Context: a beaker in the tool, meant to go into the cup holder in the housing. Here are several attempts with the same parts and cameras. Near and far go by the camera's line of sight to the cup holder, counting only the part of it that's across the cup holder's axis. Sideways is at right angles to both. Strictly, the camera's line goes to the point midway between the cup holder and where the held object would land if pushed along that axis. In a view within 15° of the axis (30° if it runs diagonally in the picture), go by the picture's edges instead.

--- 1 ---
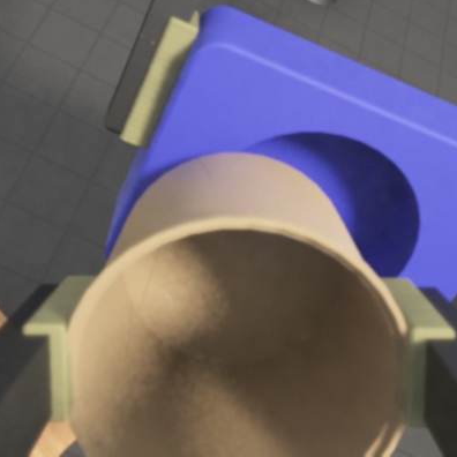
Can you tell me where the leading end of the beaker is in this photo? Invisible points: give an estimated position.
x=233, y=263
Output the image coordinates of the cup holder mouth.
x=304, y=232

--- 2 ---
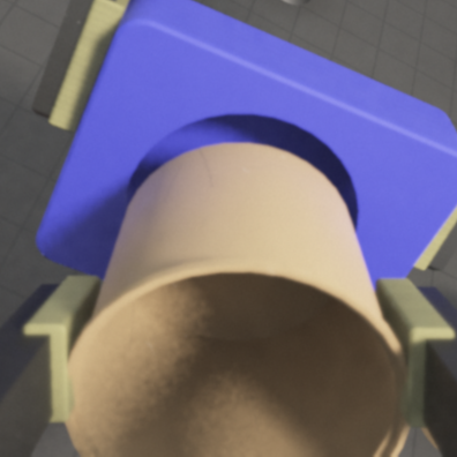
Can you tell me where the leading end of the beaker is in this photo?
x=236, y=248
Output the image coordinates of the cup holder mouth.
x=240, y=219

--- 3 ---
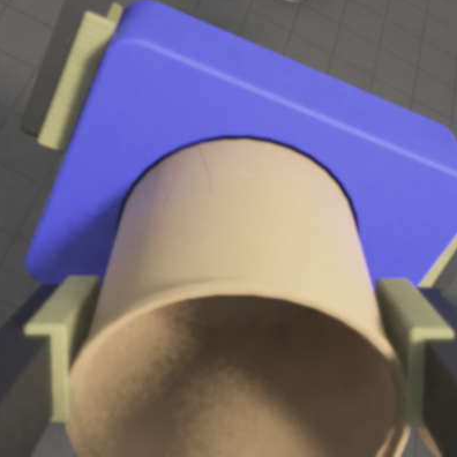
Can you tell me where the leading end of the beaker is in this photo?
x=236, y=242
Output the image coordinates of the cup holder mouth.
x=236, y=241

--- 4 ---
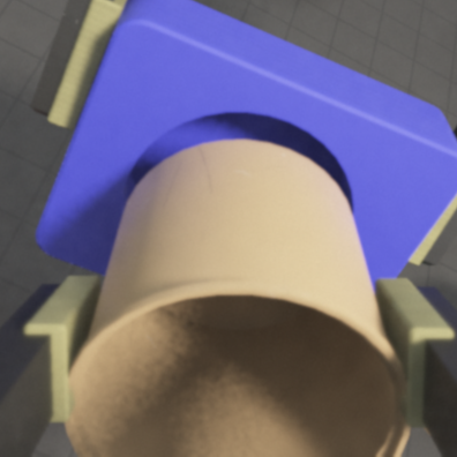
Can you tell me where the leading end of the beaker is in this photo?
x=236, y=242
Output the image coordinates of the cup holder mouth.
x=236, y=215

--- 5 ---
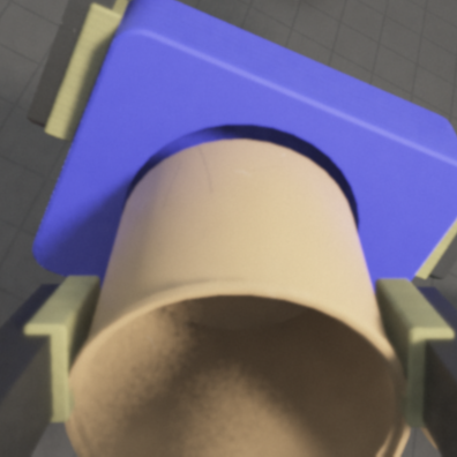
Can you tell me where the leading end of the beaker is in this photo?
x=236, y=242
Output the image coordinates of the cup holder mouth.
x=239, y=229

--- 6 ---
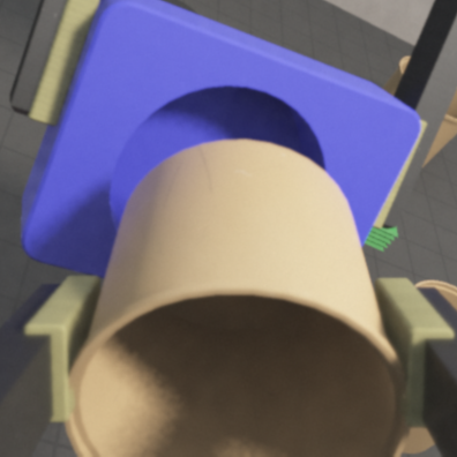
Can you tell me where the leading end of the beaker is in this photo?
x=236, y=242
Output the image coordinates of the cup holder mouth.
x=221, y=192

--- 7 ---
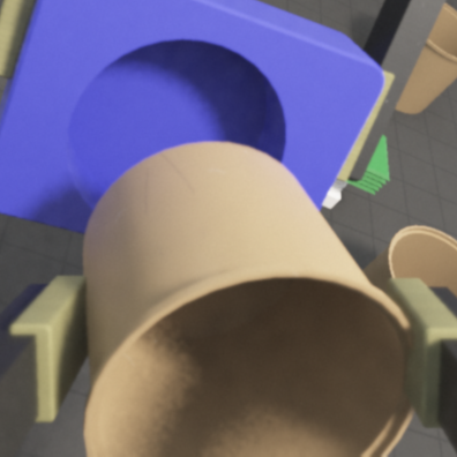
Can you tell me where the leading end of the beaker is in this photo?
x=200, y=247
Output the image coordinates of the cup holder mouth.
x=179, y=146

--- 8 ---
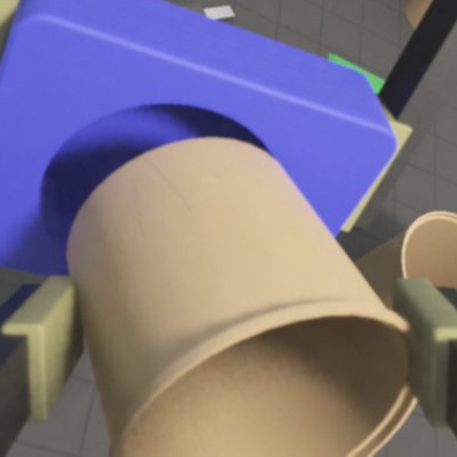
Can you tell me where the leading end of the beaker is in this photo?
x=185, y=236
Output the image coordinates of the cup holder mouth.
x=162, y=204
